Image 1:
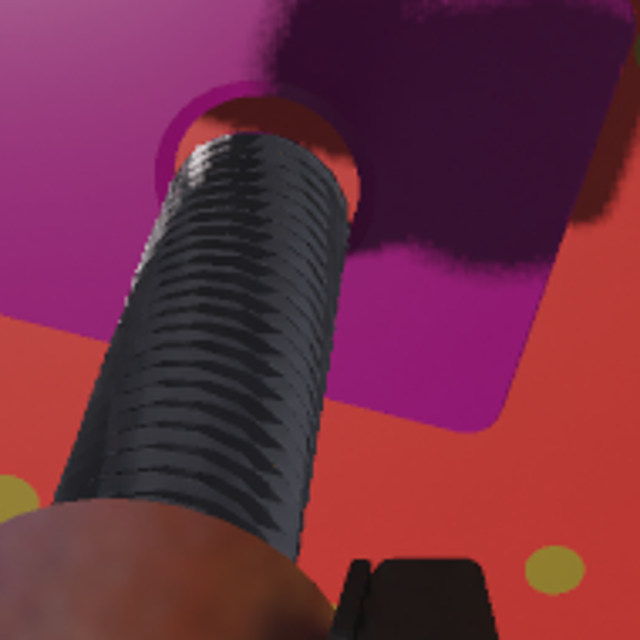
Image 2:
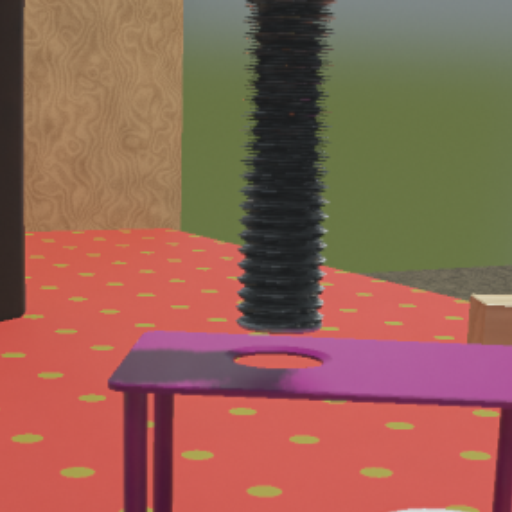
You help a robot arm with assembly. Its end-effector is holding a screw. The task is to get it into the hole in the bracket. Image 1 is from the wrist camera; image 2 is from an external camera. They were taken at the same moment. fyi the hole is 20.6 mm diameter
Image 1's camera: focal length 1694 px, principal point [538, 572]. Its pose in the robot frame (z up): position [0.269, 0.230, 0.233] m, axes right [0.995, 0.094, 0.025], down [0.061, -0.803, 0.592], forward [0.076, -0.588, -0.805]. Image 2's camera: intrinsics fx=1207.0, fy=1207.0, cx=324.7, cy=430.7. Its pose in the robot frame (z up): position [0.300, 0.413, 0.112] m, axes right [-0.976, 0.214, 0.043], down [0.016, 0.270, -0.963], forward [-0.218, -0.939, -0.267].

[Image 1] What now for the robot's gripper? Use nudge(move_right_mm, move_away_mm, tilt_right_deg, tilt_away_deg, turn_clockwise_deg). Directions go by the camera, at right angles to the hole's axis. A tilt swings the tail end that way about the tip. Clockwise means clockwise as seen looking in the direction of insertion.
nudge(0.0, -0.1, 0, 0, 0)
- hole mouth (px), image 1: [265, 187]
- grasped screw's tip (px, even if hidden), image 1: [258, 214]
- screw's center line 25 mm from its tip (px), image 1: [230, 323]
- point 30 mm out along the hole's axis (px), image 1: [233, 314]
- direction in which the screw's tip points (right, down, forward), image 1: [-0.03, -0.59, 0.81]
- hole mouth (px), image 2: [278, 356]
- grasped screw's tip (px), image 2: [279, 326]
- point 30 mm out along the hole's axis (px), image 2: [282, 222]
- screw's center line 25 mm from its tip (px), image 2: [283, 213]
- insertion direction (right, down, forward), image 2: [-0.04, 0.96, 0.27]
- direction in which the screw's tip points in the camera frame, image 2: [-0.04, 0.96, 0.27]
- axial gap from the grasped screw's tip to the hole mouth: 6.9 mm
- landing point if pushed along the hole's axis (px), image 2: [278, 356]
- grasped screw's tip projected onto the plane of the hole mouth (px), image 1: [265, 188]
